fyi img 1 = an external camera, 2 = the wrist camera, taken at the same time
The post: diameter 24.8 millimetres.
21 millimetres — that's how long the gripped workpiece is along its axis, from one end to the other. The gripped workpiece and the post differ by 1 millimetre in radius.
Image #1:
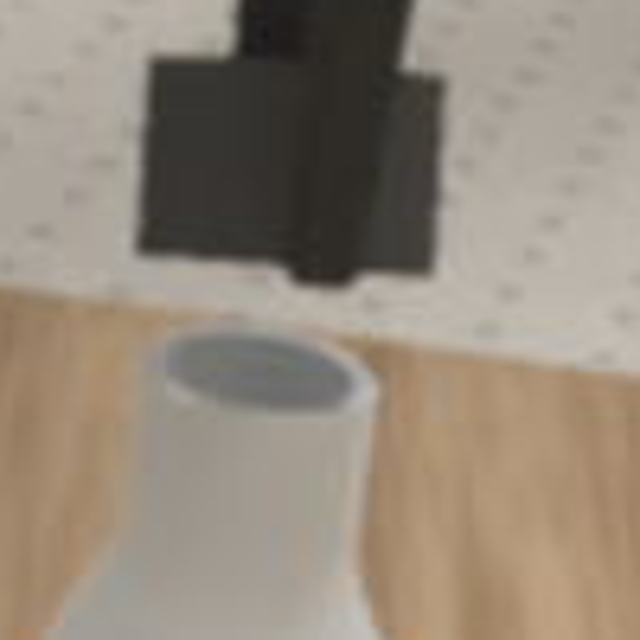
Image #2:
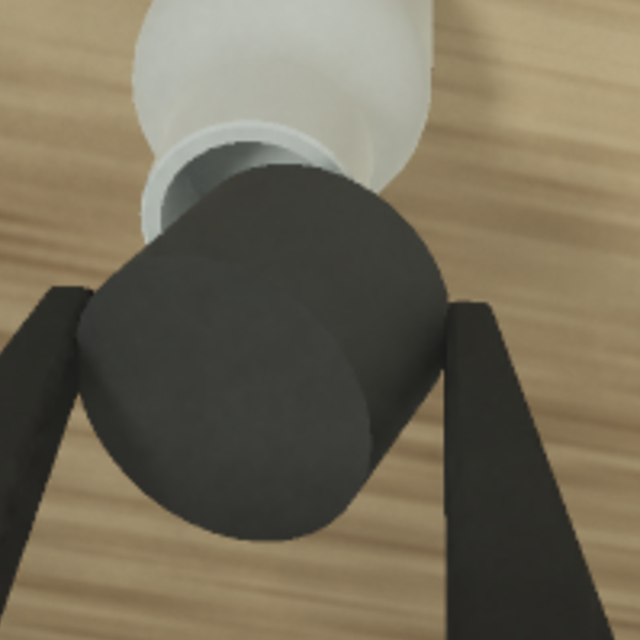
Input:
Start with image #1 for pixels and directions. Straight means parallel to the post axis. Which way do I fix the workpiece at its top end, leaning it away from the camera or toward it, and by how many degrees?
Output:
Toward the camera, 21°
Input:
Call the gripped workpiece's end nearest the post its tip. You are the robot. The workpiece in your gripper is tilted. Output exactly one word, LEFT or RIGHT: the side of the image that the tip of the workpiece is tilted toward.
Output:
RIGHT
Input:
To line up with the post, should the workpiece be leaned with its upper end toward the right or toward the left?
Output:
Its upper end should be leaned toward the right.
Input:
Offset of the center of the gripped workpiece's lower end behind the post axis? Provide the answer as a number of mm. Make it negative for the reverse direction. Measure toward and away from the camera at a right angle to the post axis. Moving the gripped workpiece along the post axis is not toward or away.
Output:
-7.6
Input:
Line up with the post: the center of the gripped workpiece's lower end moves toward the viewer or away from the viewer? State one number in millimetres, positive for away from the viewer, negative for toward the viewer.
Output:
7.6
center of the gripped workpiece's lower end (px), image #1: (284, 267)
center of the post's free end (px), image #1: (258, 369)
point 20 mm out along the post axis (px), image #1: (282, 190)
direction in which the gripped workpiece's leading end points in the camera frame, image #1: [-0.08, 0.99, -0.11]
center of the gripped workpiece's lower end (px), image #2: (314, 298)
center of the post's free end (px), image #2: (253, 224)
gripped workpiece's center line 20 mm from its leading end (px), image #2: (221, 400)
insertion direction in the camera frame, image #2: [-0.02, -0.45, 0.89]
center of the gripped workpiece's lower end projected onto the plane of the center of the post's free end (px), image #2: (323, 230)
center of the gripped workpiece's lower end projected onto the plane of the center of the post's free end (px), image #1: (266, 398)
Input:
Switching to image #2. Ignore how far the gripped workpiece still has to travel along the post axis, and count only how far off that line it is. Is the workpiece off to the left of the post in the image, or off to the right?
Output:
It's off to the right.
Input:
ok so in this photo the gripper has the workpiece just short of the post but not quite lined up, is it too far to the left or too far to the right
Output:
too far to the right
